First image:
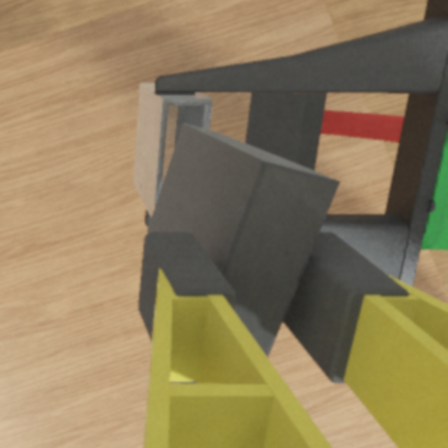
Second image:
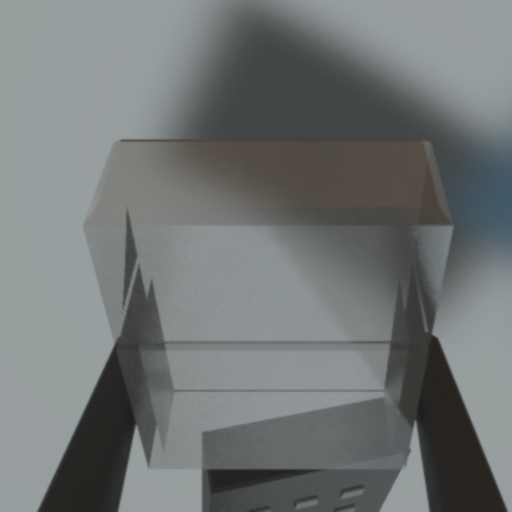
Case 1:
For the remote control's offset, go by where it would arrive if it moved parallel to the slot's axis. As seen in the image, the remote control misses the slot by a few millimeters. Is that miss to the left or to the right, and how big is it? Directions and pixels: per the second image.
To the right, 6.0 mm
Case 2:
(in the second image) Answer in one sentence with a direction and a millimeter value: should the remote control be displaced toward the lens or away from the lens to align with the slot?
It should be displaced 1.6 mm toward the lens.
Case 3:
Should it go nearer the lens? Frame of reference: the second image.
Yes
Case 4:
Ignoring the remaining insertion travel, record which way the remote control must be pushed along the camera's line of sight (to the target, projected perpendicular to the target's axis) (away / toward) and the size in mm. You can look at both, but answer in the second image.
Toward, 1.6 mm
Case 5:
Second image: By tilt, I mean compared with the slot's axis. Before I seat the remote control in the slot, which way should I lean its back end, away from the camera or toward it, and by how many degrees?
Toward the camera, by 6 degrees.
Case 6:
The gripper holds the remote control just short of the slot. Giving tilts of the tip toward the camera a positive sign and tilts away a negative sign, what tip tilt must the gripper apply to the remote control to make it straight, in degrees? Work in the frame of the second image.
-6°
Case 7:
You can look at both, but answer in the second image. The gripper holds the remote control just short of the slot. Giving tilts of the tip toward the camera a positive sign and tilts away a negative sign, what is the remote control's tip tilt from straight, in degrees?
+6°
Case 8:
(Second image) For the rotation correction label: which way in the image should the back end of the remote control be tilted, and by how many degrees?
Right, 6°
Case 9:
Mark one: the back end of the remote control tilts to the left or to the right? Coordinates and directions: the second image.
left
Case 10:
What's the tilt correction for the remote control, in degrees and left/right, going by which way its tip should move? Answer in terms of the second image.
6° left
